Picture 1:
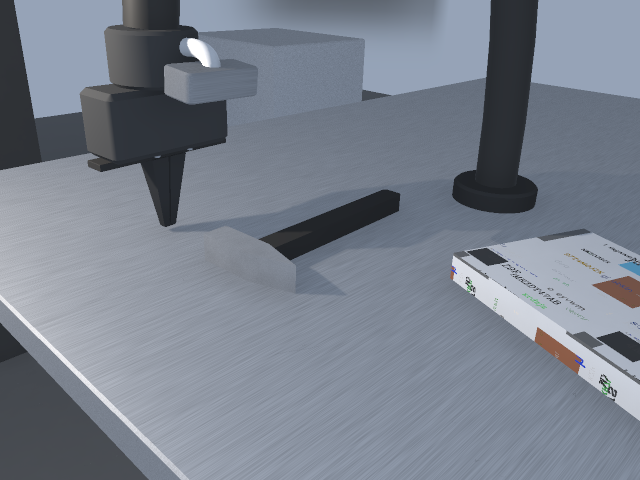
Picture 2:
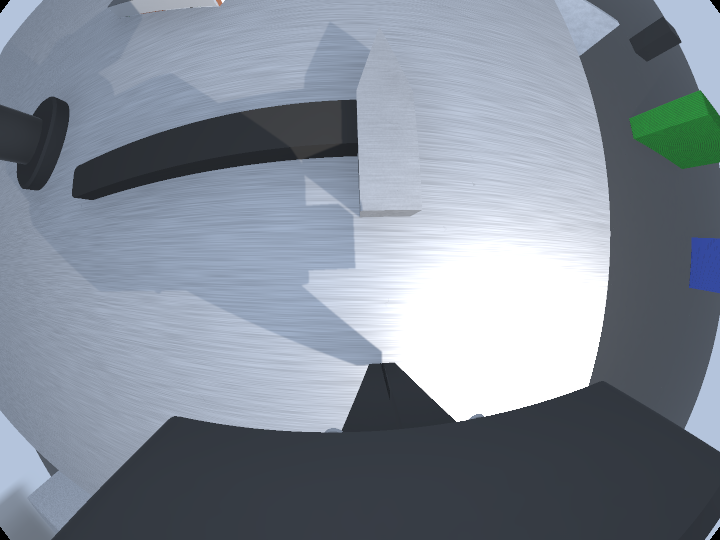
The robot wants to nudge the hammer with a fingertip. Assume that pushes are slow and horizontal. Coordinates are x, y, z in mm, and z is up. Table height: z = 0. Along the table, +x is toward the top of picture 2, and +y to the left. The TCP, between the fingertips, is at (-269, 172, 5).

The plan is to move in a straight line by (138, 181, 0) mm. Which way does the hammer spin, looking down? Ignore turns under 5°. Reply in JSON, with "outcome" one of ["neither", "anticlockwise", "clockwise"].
{"outcome": "clockwise"}

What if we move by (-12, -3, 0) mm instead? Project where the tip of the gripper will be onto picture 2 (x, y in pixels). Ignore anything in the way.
(386, 388)

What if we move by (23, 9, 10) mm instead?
(365, 331)

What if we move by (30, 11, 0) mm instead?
(359, 311)

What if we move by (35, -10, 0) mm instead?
(404, 300)
